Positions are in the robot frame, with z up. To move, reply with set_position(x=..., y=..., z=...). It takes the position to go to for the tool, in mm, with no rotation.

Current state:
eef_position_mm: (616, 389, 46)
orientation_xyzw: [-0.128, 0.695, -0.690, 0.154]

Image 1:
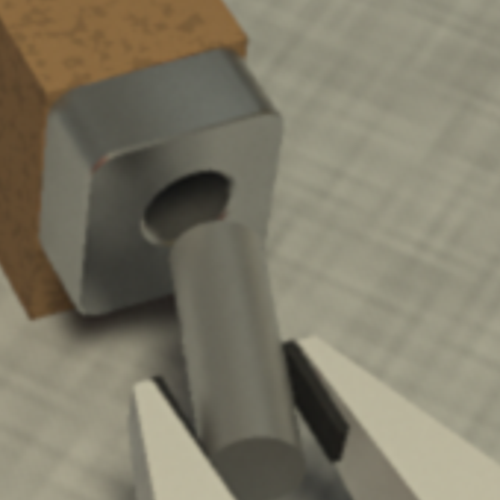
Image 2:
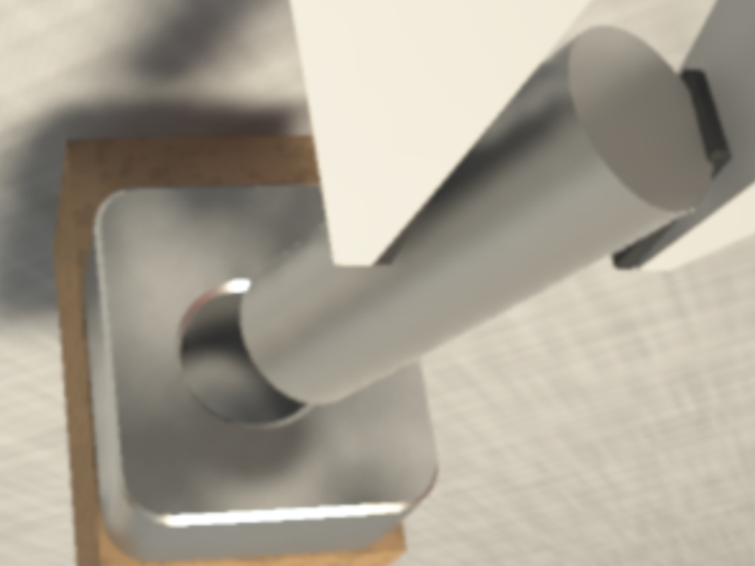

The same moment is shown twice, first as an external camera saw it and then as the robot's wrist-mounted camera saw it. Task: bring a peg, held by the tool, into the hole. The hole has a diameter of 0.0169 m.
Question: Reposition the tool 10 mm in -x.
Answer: set_position(x=606, y=389, z=46)
